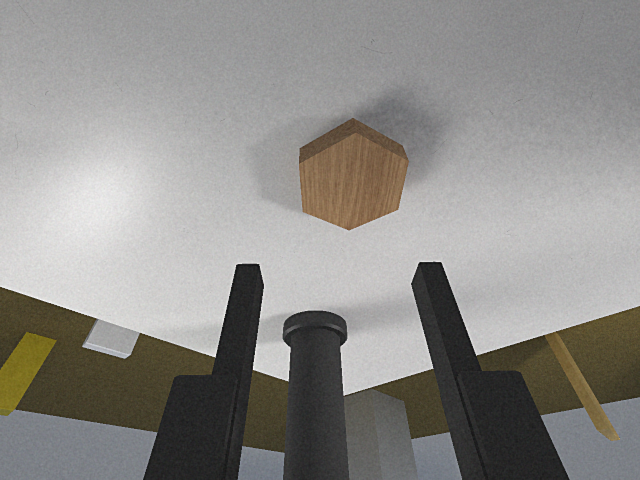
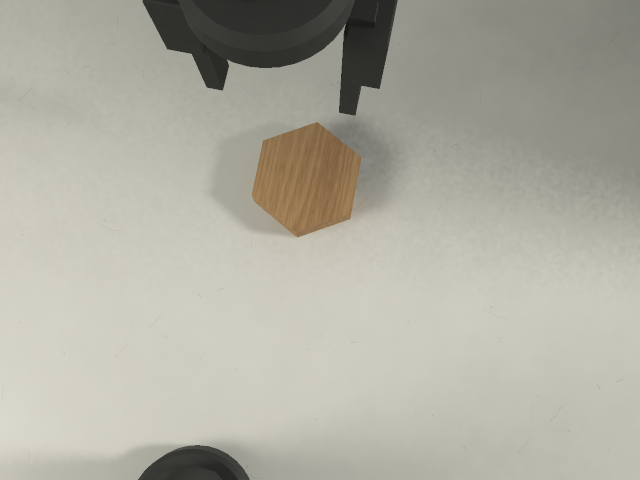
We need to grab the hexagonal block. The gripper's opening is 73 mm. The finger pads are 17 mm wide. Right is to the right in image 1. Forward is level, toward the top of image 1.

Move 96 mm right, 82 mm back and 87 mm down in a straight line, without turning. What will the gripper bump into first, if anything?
Nothing
